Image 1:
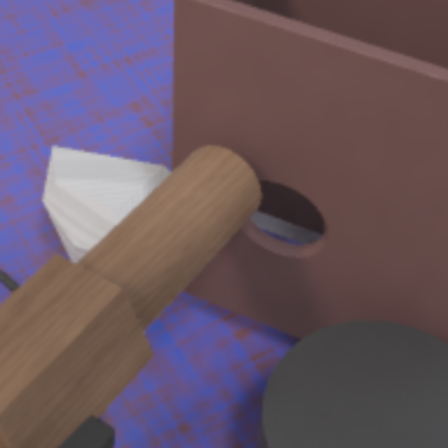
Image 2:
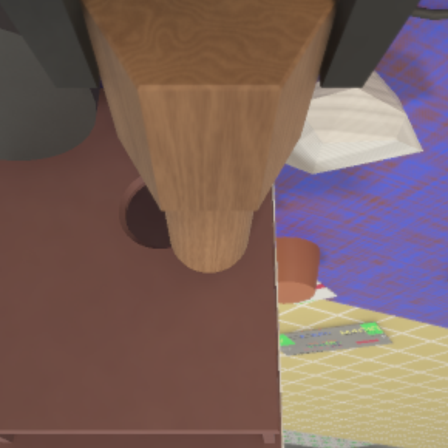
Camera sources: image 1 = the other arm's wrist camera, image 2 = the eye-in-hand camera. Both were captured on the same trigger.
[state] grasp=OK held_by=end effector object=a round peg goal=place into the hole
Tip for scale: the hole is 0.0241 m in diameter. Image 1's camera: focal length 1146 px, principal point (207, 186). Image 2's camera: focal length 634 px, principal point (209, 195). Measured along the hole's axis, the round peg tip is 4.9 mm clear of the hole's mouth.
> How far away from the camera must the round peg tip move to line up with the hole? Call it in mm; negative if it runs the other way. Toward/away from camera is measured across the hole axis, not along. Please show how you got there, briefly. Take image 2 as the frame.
Image 2: tip at (209, 234), hole at (163, 207)
Image 1: tip at (223, 182), hole at (279, 220)
Let g be the gap along the axis, d the offset away from image 2's camera, and s the offset to the right in image 2
s ≈ 9.9 mm
In image 2 it looks -11.4 mm out along the axis: 0.52 g + 0.86 d - 0.04 s = -11.4
In image 1 it looks -1.2 mm out along the axis: 0.78 g + 0.53 d + 0.33 s = -1.2
Solving: g = 5.0 mm, d = -15.8 mm
So: 15.8
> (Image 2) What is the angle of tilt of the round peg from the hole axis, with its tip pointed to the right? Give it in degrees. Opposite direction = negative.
-4
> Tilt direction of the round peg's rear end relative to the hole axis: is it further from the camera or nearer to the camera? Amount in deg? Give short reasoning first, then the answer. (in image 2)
Tip at (209, 234)
50 mm back along its center line: (209, 154)
If it were straight, that would be at (181, 126)
The difference has a component of 33.0 px nearer to the camera
At about 3.98 px/mm, that's 33.0 / 3.98 = 8.3 mm
Its rear end leans asin(8.3 / 50) = 10° that way, so its tip points further from the camera
So: nearer, 10°
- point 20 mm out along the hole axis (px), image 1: (248, 274)
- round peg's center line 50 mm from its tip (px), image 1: (109, 298)
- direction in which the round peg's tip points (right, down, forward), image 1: [0.52, -0.52, 0.68]
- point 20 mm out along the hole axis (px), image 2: (150, 170)
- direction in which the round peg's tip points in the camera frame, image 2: [0.00, 0.38, 0.93]
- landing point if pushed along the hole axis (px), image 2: (211, 242)
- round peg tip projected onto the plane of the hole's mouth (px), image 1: (231, 170)
